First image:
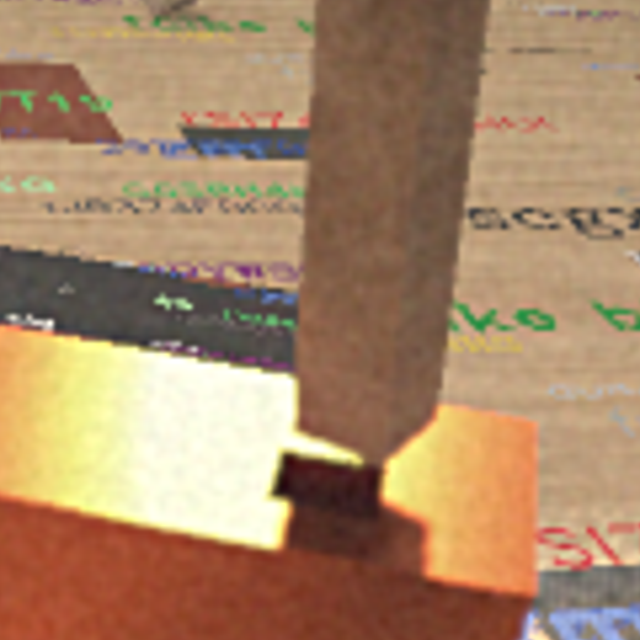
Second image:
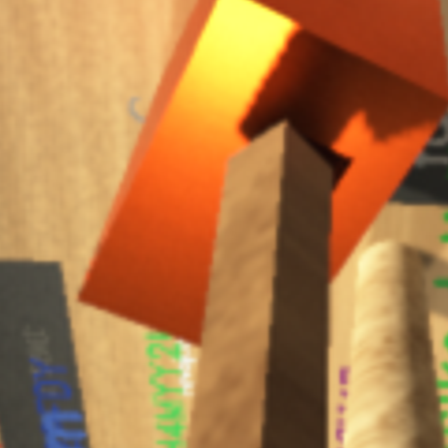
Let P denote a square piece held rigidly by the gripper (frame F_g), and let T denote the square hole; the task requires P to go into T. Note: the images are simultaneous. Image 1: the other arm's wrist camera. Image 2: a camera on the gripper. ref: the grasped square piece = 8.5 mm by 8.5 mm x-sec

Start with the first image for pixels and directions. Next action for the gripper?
Tilt the square piece's back end 5.7° right and 4.5° away from the camera, pivoting on its tip. Twist it 25.3° counterclockwise, as seen from its back end. Shift the square piece 2.0 mm left and 3.6 mm toward the camera. Then guide it straight in.
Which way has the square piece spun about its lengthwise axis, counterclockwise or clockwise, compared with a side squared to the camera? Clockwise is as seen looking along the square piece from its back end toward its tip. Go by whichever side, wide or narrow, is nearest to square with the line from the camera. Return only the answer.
clockwise
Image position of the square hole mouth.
(328, 482)
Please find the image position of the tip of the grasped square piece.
(364, 427)
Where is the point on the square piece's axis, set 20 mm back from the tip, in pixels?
(386, 188)
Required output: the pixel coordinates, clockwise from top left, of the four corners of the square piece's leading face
(291, 434), (346, 389), (437, 420), (383, 468)
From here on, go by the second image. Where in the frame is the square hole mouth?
(303, 172)
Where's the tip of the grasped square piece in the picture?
(280, 163)
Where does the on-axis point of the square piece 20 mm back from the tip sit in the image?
(270, 291)
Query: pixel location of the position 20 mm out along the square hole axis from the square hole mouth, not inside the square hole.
(291, 277)
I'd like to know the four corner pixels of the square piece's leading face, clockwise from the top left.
(227, 157), (285, 121), (332, 168), (275, 202)
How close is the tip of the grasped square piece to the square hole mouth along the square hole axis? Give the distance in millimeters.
3.5 mm
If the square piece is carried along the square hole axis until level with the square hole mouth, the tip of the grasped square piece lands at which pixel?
(282, 147)
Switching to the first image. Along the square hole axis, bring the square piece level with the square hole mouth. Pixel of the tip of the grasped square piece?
(356, 465)
